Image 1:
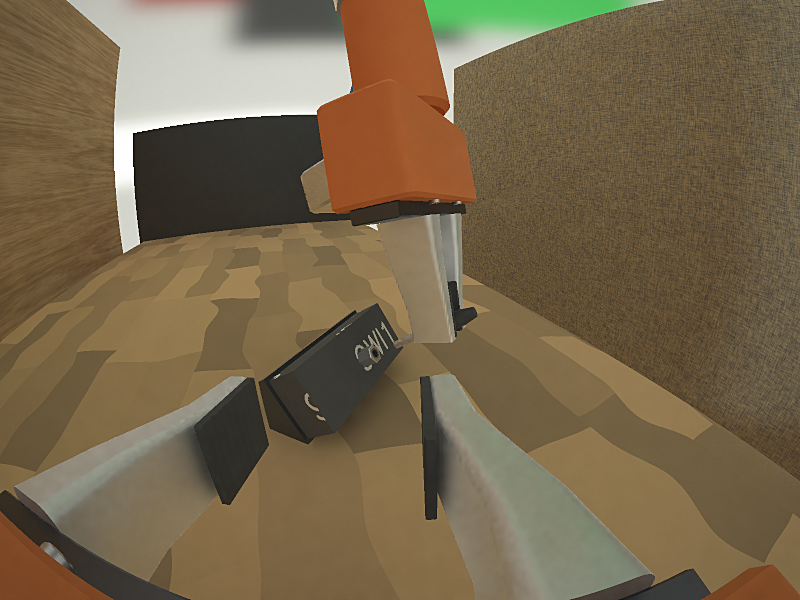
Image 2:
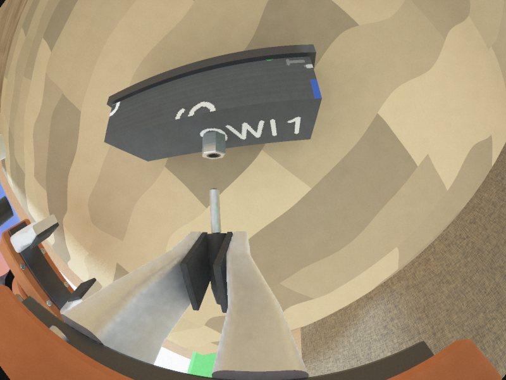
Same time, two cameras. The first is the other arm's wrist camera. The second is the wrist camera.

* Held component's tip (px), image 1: (395, 345)
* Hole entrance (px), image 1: (375, 353)
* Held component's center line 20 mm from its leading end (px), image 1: (426, 332)
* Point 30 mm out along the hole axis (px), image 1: (420, 334)
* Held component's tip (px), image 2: (214, 188)
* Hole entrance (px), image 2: (213, 155)
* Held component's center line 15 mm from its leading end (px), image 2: (215, 226)
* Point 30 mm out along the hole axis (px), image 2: (216, 228)
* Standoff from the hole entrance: 14 mm
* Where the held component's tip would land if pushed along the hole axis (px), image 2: (213, 155)
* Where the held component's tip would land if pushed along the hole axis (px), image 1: (375, 353)
